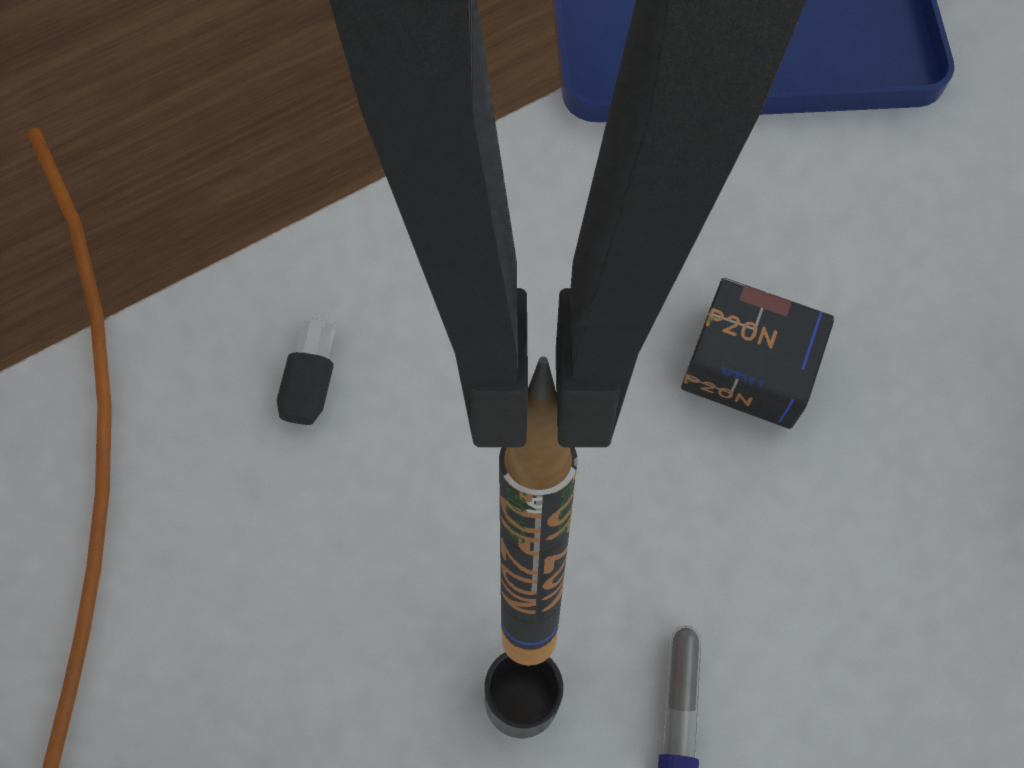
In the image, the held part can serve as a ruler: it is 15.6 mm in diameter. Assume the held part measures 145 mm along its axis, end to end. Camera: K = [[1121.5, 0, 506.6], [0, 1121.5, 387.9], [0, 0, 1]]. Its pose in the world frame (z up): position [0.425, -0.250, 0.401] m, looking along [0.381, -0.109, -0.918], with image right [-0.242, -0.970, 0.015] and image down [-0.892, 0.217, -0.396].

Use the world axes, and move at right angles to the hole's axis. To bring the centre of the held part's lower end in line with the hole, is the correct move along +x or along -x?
-x
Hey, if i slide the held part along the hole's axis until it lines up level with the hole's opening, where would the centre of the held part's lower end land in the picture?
(523, 671)
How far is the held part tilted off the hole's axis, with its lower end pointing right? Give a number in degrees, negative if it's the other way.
+0.9
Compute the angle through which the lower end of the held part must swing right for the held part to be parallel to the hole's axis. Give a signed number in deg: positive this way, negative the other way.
-0.9
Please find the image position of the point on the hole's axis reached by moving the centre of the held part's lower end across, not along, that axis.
(529, 657)
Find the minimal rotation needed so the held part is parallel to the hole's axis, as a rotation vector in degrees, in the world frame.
[-1, -8, 0]
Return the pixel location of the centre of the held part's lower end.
(528, 639)
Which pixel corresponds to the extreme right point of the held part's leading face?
(553, 639)
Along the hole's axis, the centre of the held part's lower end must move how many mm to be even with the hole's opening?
Unclear when looking along the axis: about 28 to 66 mm. A side view would settle it.
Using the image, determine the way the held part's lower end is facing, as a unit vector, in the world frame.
[-0.14, 0.02, -0.99]
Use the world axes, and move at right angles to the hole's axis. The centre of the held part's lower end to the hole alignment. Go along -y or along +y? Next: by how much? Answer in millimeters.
1 mm +y
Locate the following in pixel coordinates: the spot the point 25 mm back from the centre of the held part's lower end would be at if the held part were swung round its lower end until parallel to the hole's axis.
(532, 620)
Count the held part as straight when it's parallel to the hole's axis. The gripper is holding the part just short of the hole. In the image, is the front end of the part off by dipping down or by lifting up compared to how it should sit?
down
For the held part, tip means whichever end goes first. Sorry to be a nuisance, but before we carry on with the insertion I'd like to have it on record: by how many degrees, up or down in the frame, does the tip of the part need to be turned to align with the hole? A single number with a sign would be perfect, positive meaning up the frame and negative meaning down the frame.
+7.8°
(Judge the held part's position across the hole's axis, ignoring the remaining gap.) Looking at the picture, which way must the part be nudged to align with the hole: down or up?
Down
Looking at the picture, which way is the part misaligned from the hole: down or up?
Up
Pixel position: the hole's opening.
(524, 687)
